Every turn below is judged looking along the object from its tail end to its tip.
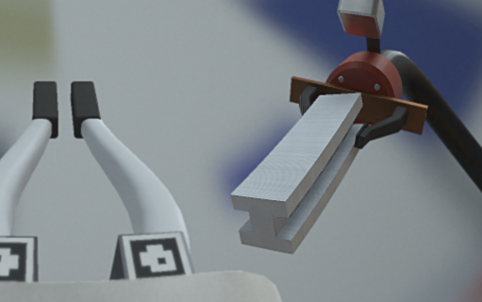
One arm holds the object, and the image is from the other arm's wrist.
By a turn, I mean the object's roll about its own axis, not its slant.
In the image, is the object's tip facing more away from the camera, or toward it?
Toward

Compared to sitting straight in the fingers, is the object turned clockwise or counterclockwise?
Clockwise
